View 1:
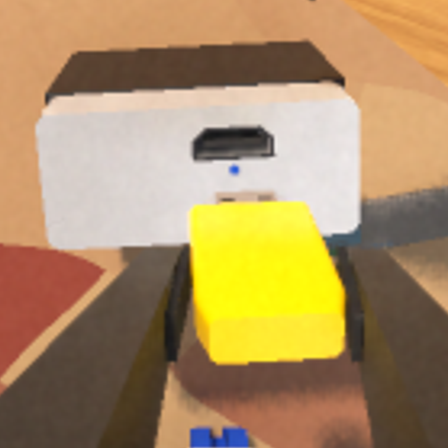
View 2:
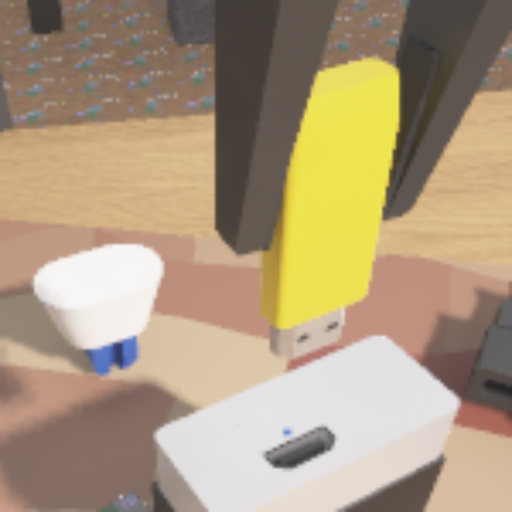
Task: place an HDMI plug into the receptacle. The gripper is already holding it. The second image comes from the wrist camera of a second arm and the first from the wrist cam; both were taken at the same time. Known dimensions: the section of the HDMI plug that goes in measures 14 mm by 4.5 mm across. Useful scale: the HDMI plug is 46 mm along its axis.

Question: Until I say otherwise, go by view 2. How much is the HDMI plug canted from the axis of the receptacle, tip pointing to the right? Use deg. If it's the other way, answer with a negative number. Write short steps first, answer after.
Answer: Tip at (308, 344)
30 mm back along its center line: (325, 190)
If it were straight, that would be at (331, 192)
The difference has a component of 5.8 px to the left
At about 6.74 px/mm, that's 5.8 / 6.74 = 0.9 mm
Its back end leans asin(0.9 / 30) = 2° that way, so its tip points to the right
Answer: 2

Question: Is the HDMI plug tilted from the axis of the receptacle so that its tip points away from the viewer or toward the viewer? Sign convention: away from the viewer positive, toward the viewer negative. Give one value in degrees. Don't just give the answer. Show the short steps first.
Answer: If it were straight, the HDMI plug would be seen about 49° from end-on
It's seen about 50° from end-on
Its back end leans 50 - 49 = 1° away from the viewer, so its tip points toward the viewer
Answer: -1

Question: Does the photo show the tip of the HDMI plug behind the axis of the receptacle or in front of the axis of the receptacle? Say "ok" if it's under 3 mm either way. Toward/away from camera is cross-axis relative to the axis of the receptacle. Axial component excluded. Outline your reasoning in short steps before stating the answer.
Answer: View 2: tip at (308, 344), receptacle at (302, 449)
View 1: tip at (244, 203), receptacle at (233, 143)
Let g be the gap along the axis, d the offset away from view 2's camera, and s the offset to the right in view 2
s ≈ -2.2 mm
In view 2 it looks 19.2 mm out along the axis: 0.65 g + 0.76 d + 0.01 s = 19.2
In view 1 it looks -0.5 mm across the axis (right is positive): -0.8 d - 0.61 s = -0.5
Solving: g = 26.9 mm, d = 2.3 mm
Answer: ok

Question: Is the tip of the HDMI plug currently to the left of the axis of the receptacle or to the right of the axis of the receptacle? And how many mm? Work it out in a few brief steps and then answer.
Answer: Tip at (308, 344), receptacle at (302, 449)
Gap along the axis ≈ 26.8 mm
Pushed straight in, it lands at (293, 439)
Its miss has a component of 10.5 px to the left
Scale that way ≈ 4.82 px/mm
Offset = 10.5 / 4.82 = 2.2 mm
Answer: left, 2.2 mm
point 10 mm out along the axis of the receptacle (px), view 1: (236, 157)
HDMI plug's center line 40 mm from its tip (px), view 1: (271, 314)
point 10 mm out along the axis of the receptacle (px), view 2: (308, 416)
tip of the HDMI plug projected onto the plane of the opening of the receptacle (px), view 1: (234, 158)
